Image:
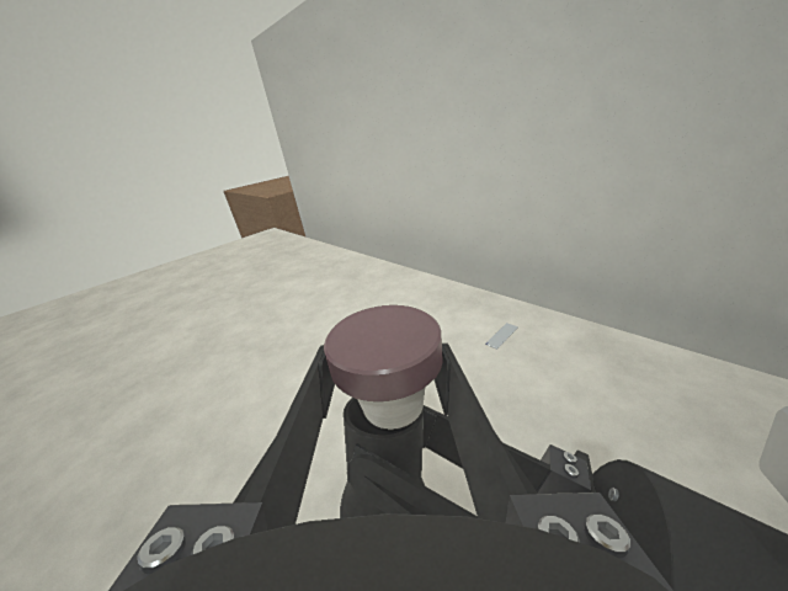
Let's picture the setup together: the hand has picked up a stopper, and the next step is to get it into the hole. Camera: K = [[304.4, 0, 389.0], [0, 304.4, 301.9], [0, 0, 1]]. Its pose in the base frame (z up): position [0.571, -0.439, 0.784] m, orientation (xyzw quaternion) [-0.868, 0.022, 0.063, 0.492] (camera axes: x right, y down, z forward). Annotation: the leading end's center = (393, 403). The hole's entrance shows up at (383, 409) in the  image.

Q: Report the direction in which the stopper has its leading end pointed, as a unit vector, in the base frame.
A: [-0.01, -0.04, -1.00]
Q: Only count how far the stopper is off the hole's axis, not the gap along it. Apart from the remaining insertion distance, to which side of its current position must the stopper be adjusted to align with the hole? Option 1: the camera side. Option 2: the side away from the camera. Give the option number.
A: 2
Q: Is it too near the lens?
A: Yes
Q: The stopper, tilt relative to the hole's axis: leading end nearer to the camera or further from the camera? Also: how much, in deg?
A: 10° further
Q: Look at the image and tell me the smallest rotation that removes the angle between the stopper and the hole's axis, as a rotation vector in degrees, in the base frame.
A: [-10, 6, 0]
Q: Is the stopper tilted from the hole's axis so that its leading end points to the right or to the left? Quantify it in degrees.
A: 7° right
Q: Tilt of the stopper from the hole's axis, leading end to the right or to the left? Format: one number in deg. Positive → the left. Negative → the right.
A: -7
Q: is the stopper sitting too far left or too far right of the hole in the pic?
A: too far right
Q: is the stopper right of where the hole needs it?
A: yes
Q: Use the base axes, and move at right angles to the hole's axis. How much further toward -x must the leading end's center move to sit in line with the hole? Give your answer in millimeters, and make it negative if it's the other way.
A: +5
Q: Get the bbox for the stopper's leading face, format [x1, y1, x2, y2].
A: [364, 382, 423, 428]
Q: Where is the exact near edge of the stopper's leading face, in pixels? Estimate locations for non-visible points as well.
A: (394, 428)
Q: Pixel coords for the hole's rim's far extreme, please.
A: (383, 388)
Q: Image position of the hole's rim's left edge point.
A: (347, 409)
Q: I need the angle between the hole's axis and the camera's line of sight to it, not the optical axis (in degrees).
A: 53
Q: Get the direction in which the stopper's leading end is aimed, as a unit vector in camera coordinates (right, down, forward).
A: [0.12, 0.87, 0.47]
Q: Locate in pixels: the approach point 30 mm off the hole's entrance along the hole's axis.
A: (382, 351)
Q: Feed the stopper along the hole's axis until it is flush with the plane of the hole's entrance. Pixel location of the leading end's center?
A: (393, 414)
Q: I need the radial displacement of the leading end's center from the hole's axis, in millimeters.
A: 6
